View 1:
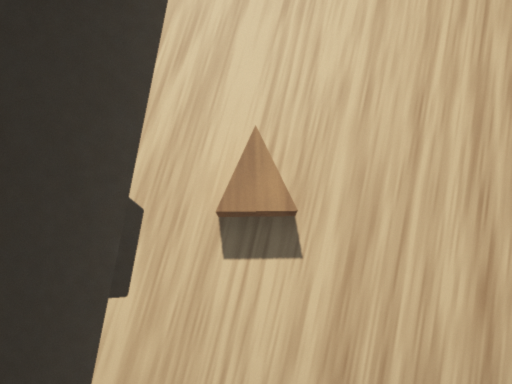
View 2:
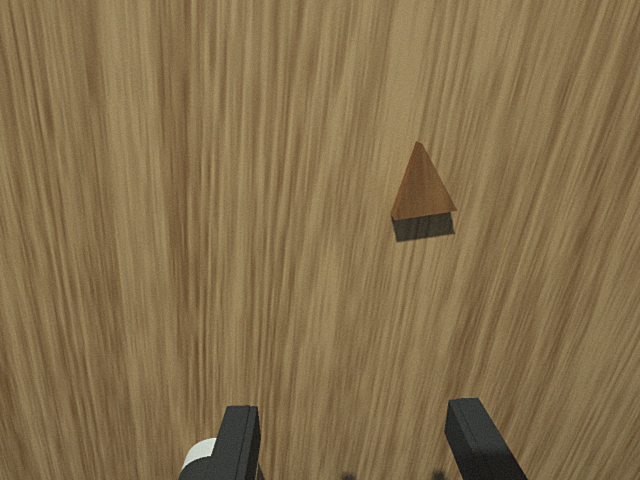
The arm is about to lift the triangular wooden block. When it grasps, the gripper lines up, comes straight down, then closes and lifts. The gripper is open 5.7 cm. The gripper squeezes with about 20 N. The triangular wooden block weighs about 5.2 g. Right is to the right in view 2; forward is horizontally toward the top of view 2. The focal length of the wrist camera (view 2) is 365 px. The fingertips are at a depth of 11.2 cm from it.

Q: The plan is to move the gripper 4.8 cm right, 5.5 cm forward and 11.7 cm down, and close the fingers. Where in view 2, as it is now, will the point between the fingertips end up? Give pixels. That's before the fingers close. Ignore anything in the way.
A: (419, 168)

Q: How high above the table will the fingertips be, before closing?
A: 0.4 cm

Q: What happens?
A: It's held firmly, and lifts cleanly.

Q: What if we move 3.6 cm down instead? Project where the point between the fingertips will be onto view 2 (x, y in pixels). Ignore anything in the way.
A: (344, 345)

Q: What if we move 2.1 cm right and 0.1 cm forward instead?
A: (420, 415)

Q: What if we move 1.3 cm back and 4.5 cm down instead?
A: (341, 356)

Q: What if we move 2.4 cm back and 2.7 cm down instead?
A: (343, 408)

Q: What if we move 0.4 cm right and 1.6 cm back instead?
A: (364, 456)

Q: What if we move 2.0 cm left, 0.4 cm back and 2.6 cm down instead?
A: (291, 371)

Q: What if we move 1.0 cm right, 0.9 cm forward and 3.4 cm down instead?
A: (371, 329)
